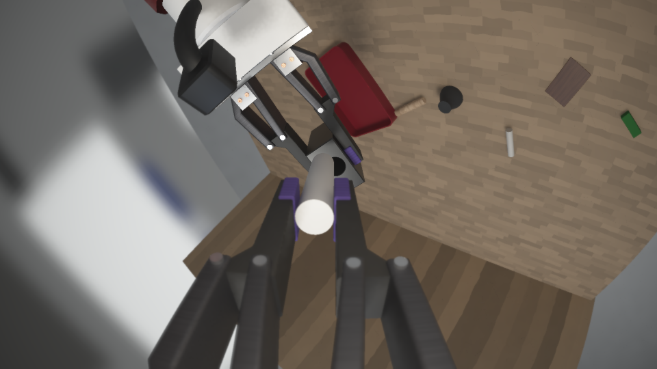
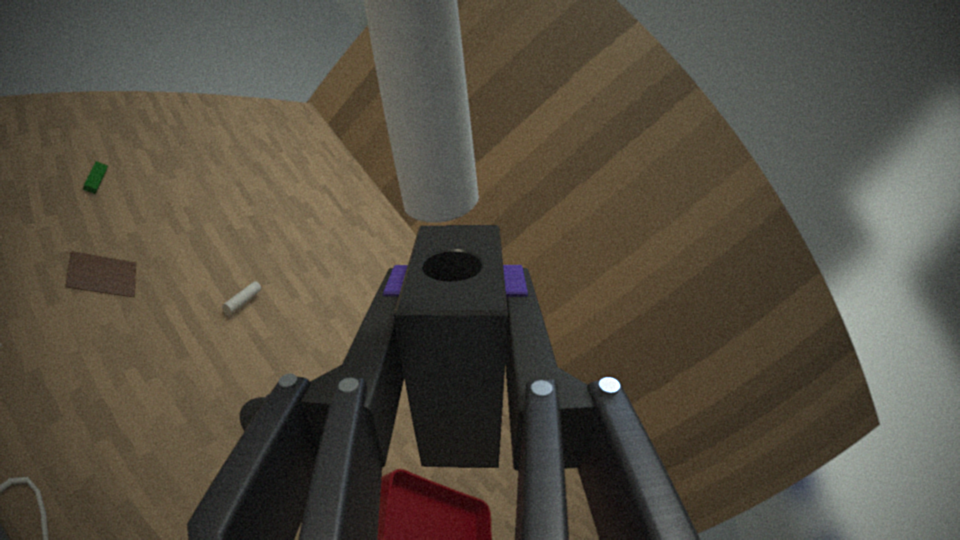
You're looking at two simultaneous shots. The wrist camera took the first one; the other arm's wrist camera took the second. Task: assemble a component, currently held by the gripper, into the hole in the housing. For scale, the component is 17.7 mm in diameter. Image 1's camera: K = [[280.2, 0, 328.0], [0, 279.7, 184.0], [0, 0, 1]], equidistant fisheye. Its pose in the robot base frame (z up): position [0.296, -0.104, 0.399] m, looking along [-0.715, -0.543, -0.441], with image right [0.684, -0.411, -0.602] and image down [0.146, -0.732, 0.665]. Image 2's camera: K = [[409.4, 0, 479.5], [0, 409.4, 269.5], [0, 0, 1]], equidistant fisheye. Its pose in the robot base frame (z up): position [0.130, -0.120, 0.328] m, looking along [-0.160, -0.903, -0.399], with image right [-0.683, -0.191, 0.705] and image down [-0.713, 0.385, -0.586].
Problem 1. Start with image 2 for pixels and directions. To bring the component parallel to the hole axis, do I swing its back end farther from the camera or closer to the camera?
farther

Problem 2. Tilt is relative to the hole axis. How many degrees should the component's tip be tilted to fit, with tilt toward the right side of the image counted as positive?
-6°

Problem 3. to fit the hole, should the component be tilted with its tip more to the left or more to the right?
left

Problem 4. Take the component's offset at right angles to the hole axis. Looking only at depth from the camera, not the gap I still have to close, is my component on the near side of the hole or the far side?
It's on the near side.

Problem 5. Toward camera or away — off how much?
17.9 mm toward the camera.

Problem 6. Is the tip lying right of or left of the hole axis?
left

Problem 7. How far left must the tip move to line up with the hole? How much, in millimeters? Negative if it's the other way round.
-2.1

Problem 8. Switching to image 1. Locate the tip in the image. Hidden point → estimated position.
(322, 163)

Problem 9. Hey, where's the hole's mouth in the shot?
(335, 166)

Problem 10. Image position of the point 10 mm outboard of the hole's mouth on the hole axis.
(335, 171)

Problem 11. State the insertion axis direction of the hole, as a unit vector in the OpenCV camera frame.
[0.01, -0.47, 0.88]

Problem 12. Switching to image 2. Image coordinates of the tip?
(441, 204)

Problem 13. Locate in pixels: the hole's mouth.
(451, 264)

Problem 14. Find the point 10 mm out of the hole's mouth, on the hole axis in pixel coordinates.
(450, 235)

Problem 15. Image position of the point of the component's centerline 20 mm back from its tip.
(429, 124)

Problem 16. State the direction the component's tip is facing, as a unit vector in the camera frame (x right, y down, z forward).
[0.09, 0.77, 0.63]

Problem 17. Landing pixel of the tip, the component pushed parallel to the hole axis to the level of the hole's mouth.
(446, 298)

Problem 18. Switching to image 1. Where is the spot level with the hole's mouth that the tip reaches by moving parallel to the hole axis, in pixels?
(323, 151)
